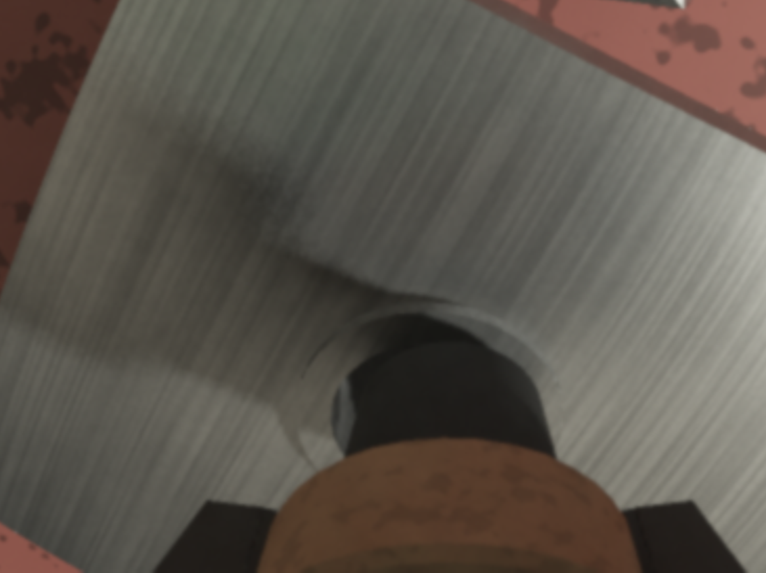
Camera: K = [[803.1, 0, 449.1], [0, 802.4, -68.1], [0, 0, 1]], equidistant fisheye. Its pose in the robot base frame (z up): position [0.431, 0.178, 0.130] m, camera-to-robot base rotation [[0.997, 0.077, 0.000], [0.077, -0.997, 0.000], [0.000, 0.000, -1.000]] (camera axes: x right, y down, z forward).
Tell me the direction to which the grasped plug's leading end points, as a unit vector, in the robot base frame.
[0.00, 0.00, -1.00]
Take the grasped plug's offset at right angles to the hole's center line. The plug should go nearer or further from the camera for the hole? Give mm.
Further, 3.3 mm.
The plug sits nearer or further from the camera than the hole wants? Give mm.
Nearer, 3.3 mm.
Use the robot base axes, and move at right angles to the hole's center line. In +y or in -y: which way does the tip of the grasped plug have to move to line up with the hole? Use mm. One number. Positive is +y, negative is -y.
-3.4
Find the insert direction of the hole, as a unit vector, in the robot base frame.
[0.00, 0.00, -1.00]
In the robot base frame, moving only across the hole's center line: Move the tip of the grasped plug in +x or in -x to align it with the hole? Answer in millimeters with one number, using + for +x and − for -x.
-2.4
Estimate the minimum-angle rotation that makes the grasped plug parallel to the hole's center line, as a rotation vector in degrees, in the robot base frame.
[0, 0, 0]
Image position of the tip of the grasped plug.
(450, 417)
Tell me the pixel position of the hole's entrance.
(428, 424)
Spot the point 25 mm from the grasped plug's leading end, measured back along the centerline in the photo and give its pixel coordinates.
(449, 561)
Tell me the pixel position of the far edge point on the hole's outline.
(427, 495)
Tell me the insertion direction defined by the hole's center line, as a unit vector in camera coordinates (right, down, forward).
[0.00, 0.00, 1.00]
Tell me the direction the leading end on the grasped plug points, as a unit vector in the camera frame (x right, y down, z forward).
[0.00, 0.00, 1.00]
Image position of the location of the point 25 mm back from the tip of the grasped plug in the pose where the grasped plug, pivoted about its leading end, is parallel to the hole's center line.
(451, 561)
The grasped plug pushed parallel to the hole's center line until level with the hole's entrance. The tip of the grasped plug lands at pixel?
(450, 403)
